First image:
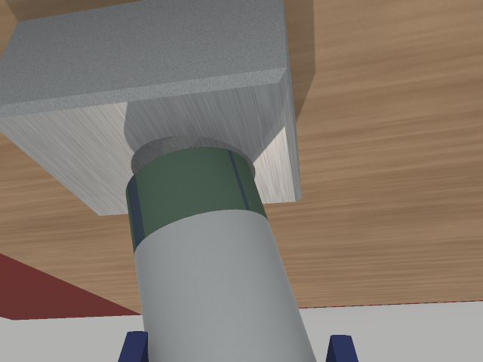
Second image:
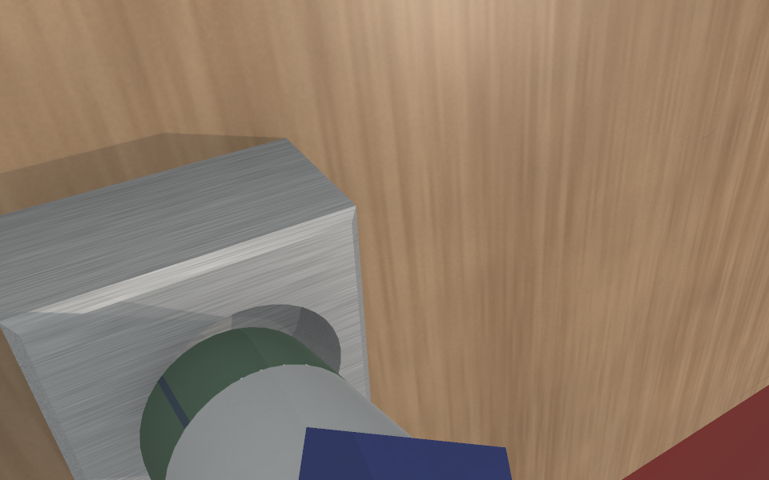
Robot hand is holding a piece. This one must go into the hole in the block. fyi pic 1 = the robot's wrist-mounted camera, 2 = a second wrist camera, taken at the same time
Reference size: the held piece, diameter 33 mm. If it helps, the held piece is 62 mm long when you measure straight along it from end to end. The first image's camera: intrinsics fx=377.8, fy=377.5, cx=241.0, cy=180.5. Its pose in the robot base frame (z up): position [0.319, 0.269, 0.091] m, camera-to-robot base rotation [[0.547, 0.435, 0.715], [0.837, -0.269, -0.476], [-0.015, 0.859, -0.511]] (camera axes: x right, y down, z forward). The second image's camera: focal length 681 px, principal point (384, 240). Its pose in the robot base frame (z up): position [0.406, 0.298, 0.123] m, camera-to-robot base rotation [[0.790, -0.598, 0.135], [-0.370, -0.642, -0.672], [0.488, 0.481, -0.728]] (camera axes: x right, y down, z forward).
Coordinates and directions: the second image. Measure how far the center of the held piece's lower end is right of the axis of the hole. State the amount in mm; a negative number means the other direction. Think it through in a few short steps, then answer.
Tip at (239, 417), hole at (254, 385)
Gap along the axis ≈ 6.9 mm
Pushed straight in, it lands at (226, 392)
Its miss has a component of 27.8 px left
Scale that way ≈ 5.76 px/mm
Offset = 27.8 / 5.76 = 4.8 mm
Answer: -4.8
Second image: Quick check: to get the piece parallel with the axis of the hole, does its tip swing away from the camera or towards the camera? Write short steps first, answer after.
If it were straight, the piece would be seen about 48° from end-on
It's seen about 33° from end-on
Its back end leans 48 - 33 = 15° towards the camera, so its tip points away from the camera
Answer: towards
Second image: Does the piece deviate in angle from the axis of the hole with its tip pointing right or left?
left
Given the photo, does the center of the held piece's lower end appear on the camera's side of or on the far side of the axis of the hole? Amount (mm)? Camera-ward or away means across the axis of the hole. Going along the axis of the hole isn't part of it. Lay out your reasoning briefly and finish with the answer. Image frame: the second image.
The second image: tip at (239, 417), hole at (254, 385)
The first image: tip at (190, 184), hole at (193, 173)
Let g be the gap along the axis, d the offset away from the second image's camera, and s the offset to the right in the second image
s ≈ -4.8 mm
In the second image it looks 3.6 mm out along the axis: 0.72 g + 0.69 d + 0.02 s = 3.6
In the first image it looks -0.7 mm across the axis (right is positive): -0.87 d + 0.49 s = -0.7
Solving: g = 7.0 mm, d = -1.9 mm
Answer: camera's side, 1.9 mm
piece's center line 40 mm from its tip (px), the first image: (227, 341)
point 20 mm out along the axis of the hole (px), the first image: (187, 238)
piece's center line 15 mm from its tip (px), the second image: (271, 460)
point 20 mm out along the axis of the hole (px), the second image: (297, 464)
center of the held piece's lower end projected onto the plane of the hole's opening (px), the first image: (192, 163)
